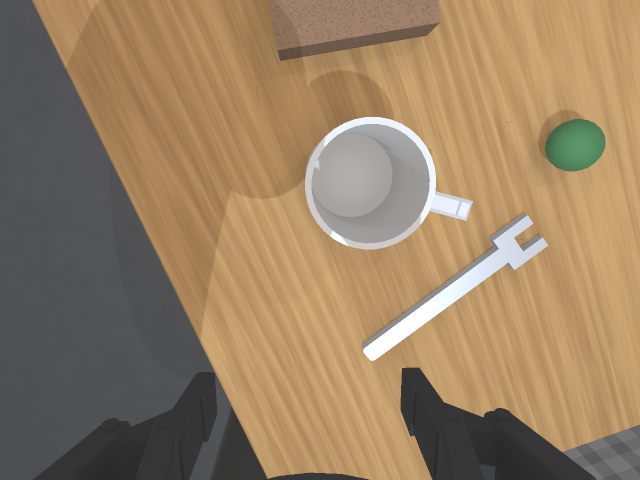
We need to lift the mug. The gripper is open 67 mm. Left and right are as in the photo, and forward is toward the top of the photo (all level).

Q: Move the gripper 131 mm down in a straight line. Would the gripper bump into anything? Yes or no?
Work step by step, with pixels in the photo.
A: Path of the gripper's tip: [309, 390] to [307, 281]
Height above the table: 188 mm to 58 mm
Nothing is in the way.
Answer: No
